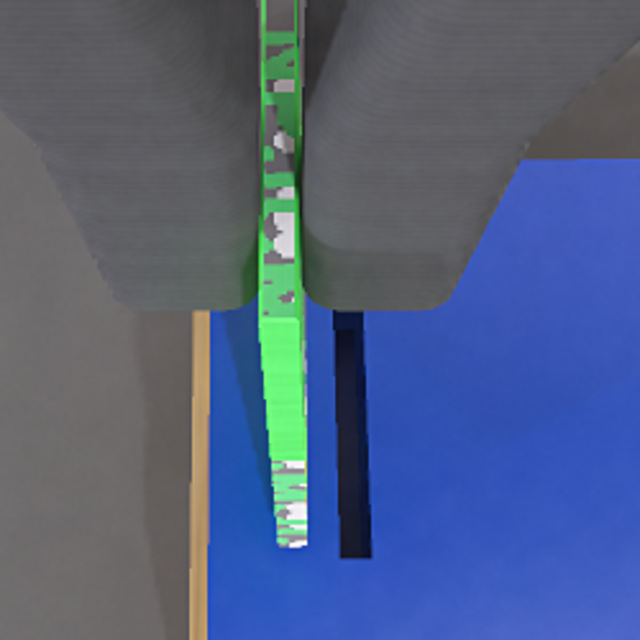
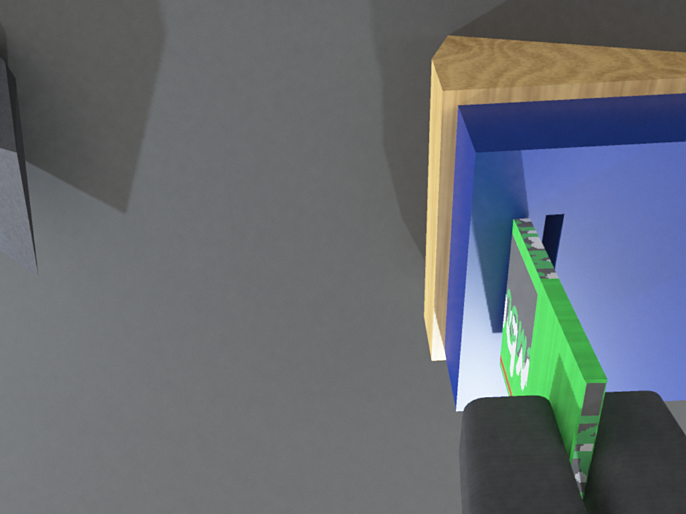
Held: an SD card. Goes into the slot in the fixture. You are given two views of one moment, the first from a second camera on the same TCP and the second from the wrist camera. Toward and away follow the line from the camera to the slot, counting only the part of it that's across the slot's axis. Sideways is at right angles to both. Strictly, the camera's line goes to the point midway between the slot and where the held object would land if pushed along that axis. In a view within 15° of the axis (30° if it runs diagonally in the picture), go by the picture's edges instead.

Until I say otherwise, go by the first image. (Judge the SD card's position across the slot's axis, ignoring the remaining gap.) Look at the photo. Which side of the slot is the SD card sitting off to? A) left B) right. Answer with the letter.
A

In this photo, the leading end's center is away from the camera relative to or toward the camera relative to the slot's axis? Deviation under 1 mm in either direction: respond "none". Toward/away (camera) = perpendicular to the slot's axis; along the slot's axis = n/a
none

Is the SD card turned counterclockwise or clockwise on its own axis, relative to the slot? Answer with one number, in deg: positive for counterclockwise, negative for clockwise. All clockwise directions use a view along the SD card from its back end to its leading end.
-1

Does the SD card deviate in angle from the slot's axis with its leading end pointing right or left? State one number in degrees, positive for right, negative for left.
2

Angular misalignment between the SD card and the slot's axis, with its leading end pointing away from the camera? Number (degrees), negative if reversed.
-6
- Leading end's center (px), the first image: (292,399)
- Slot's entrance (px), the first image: (351,405)
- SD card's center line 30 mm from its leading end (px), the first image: (280,159)
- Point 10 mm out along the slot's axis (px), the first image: (357,355)
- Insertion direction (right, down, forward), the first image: [0.00, 0.39, 0.92]
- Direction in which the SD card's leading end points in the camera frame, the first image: [0.03, 0.49, 0.87]
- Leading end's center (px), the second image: (513,295)
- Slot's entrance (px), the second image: (543,286)
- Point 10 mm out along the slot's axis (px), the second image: (563,335)
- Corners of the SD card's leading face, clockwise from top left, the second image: (513,218), (529,217), (513,362), (499,363)
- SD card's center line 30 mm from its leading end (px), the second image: (572,459)
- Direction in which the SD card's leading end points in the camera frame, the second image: [0.01, -0.51, 0.86]
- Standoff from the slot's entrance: 0.15 cm
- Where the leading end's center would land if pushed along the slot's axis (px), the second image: (511,288)
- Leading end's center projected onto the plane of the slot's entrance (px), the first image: (292,406)
